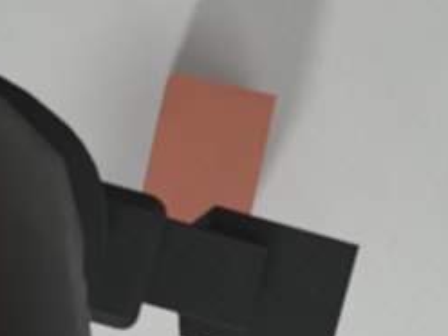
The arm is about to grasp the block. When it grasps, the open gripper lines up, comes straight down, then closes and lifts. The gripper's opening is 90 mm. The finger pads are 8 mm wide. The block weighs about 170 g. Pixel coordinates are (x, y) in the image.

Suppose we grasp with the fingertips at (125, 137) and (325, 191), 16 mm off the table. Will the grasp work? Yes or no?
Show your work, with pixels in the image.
Way in: clear.
The fingers overlap it by 49 mm from their tips.
Width at the pads: 43 mm
Once gripped, the pads press on it head-on.
Weight: about 170 g
Center of mass: (201, 167), 4 mm horizontally from the middle of where it's gripped
The pads can hold that.
Answer: Yes
